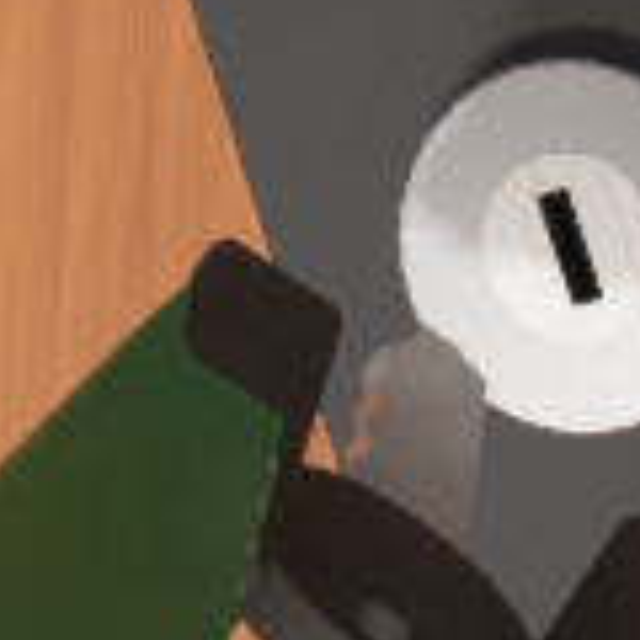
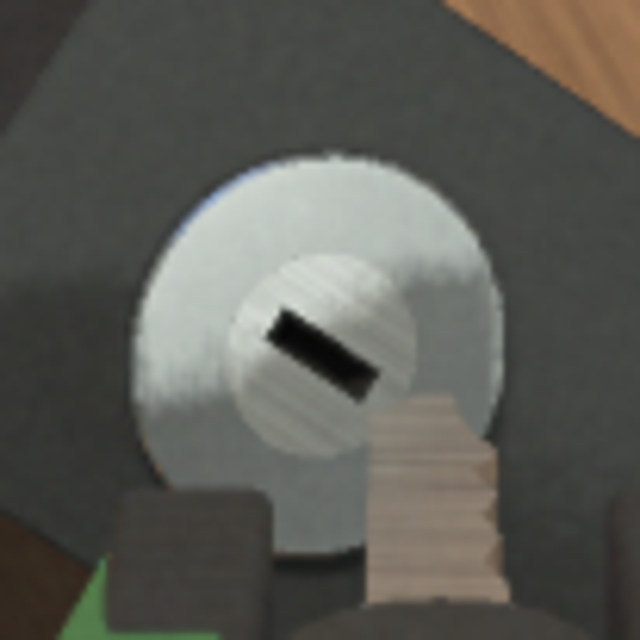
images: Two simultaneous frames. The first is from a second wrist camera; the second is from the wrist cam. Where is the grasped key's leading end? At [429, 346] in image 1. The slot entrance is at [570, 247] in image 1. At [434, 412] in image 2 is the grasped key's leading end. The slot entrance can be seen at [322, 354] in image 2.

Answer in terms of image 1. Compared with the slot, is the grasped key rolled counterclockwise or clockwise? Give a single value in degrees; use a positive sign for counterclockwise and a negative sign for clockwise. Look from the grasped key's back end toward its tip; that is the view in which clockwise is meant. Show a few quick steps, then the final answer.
Across its tip, its midline runs from [413, 335] to [444, 356]
Matched to the slot, that would run from [422, 328] to [435, 363]
So it's rolled about 35° counterclockwise
Answer: 35
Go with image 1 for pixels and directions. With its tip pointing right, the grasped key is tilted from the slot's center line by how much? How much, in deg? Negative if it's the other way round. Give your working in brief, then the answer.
Tip at [429, 346]
30 mm back along its center line: [396, 521]
If it were straight, that would be at [256, 487]
The difference has a component of 132.9 px right
At about 16.15 px/mm, that's 132.9 / 16.15 = 8.2 mm
Its back end leans asin(8.2 / 30) = 16° that way, so its tip points left
Answer: -16
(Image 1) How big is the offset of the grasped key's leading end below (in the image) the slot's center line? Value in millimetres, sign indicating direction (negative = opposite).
0.8
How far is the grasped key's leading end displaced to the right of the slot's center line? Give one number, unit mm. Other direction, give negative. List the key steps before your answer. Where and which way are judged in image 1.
Tip at [429, 346], slot at [570, 247]
Gap along the axis ≈ 25.9 mm
Pushed straight in, it lands at [539, 255]
Its miss has a component of 30.7 px left
Scale that way ≈ 12.2 px/mm
Offset = 30.7 / 12.2 = 2.5 mm
Answer: -2.5
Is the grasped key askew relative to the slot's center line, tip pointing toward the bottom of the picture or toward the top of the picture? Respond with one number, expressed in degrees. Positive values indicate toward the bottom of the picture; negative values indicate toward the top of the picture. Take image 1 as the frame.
-3
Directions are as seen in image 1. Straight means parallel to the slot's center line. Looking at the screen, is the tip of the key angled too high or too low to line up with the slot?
Too high
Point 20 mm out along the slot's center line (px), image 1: [490, 314]
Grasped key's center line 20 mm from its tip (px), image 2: [437, 538]
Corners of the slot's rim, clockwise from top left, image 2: [284, 305], [381, 371], [361, 404], [263, 338]
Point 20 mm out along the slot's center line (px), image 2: [390, 424]
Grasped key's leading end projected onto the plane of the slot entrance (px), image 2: [343, 323]
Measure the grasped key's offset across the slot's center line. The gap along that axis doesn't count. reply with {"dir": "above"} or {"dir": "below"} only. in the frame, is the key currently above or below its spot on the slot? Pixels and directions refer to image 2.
{"dir": "above"}
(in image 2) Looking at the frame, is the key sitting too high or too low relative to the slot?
Too high
